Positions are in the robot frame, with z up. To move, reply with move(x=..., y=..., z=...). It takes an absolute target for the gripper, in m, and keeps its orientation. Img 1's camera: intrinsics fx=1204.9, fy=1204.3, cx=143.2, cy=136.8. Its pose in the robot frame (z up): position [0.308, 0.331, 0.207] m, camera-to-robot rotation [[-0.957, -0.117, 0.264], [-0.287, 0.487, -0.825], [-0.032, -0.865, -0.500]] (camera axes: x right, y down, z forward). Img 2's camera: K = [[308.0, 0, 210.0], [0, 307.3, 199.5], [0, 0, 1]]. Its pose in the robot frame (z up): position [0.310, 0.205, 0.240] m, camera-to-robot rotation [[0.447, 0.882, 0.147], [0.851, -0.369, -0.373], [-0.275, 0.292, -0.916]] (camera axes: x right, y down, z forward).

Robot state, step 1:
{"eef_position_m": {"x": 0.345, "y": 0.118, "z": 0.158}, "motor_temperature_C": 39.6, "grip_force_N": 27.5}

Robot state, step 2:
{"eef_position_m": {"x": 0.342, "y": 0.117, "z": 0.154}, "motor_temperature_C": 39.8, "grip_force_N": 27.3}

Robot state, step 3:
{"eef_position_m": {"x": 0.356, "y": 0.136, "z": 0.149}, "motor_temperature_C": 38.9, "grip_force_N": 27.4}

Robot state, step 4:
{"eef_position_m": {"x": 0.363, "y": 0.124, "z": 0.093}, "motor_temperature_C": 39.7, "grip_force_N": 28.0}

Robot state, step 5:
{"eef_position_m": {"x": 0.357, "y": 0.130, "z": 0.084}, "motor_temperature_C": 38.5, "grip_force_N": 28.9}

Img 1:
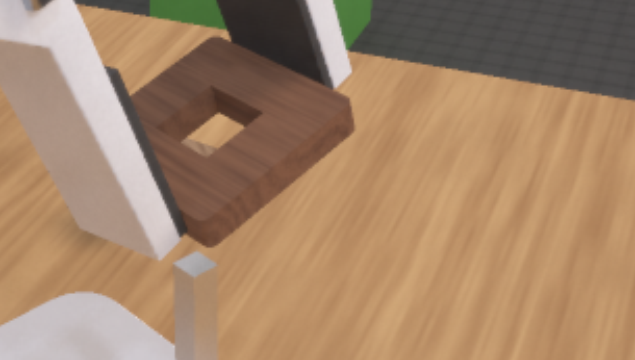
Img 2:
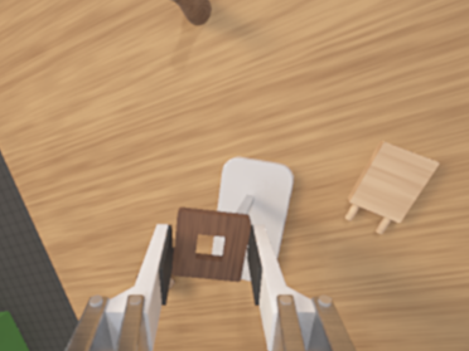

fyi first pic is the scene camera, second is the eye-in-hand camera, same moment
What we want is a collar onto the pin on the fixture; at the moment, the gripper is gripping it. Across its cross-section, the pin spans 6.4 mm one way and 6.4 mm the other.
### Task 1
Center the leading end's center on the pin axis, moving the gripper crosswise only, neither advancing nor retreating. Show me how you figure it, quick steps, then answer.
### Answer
Now at {"x": 0.357, "y": 0.130, "z": 0.084}
Move by {"x": 0.002, "y": 0.010, "z": 0.000}
x: 0.357 + 0.002 = 0.359
y: 0.130 + 0.010 = 0.140
z: 0.084 + 0.000 = 0.084
Final answer: move(x=0.359, y=0.140, z=0.084)
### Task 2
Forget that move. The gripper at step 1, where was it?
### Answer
{"x": 0.345, "y": 0.118, "z": 0.158}
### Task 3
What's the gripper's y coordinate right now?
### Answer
0.130
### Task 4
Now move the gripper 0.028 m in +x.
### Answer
move(x=0.385, y=0.130, z=0.084)
